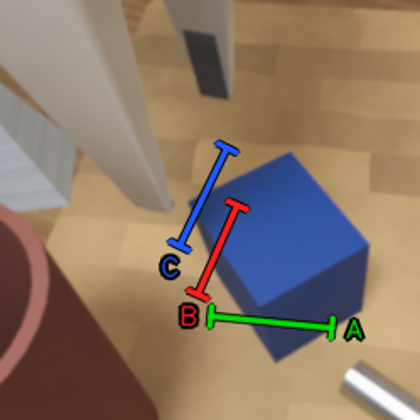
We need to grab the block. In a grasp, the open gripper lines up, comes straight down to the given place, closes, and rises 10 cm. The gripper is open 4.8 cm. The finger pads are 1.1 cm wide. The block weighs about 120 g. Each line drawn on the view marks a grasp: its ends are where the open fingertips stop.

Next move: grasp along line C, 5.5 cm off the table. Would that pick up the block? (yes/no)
no
